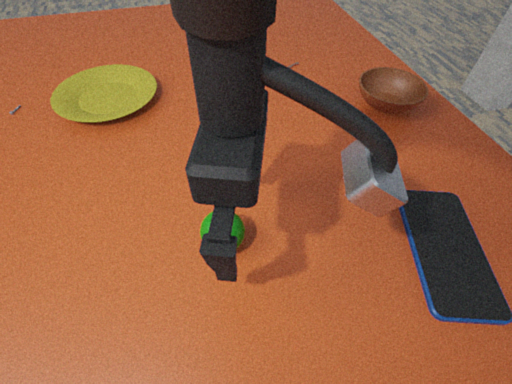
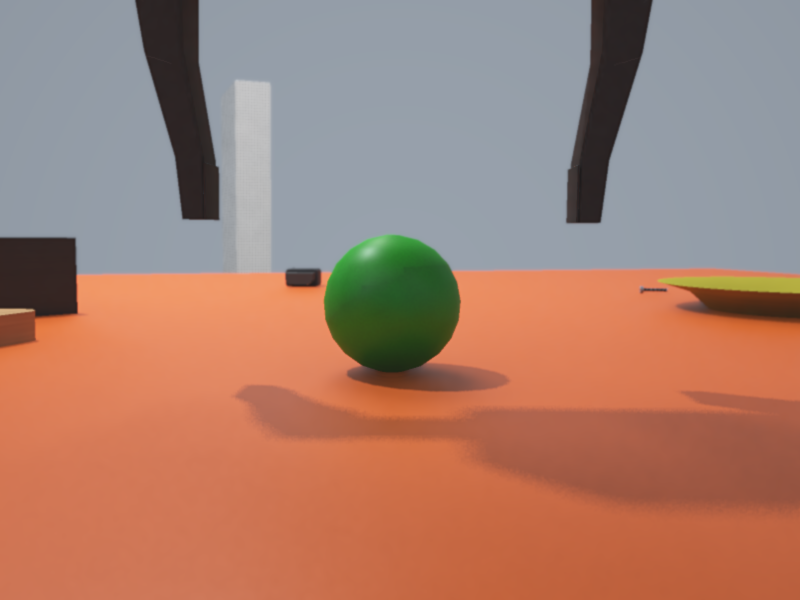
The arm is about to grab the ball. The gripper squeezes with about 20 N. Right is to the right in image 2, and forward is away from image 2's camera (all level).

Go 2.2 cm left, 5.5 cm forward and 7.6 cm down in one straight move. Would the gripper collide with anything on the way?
Yes
